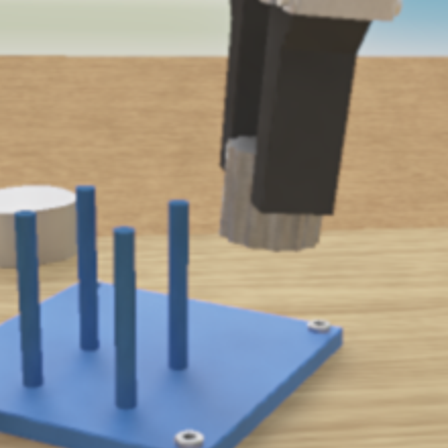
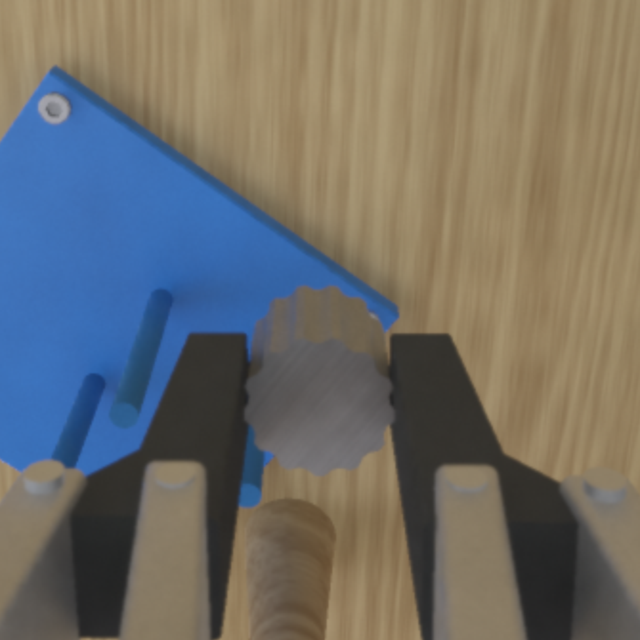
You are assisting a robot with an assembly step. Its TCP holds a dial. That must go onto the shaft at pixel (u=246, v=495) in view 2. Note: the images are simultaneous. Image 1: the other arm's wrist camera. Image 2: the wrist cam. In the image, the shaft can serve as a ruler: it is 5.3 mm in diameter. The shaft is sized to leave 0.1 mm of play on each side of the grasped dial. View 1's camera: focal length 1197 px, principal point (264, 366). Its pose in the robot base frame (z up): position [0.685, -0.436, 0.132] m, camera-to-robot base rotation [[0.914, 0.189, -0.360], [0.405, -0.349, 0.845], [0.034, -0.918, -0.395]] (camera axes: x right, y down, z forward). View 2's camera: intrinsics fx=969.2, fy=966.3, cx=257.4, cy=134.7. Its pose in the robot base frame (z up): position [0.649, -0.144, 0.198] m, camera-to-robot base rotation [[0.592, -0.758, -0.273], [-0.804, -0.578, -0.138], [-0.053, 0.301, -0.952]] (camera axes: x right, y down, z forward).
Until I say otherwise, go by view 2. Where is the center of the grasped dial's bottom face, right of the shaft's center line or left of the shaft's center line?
Right
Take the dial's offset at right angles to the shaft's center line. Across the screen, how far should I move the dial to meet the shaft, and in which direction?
11.2 mm to the left
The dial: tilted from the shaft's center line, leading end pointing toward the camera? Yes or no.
No
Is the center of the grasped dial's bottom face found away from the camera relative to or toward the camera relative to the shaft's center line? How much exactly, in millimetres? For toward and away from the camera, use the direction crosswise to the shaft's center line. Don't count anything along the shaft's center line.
Toward, 31.8 mm
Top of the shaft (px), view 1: (124, 229)
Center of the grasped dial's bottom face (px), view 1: (268, 237)
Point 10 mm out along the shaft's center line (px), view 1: (123, 187)
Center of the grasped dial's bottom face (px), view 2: (318, 347)
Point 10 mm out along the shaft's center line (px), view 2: (243, 534)
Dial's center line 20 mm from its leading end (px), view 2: (318, 406)
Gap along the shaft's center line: 1.0 mm
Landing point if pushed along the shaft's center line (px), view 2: (318, 344)
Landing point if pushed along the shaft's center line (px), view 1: (268, 241)
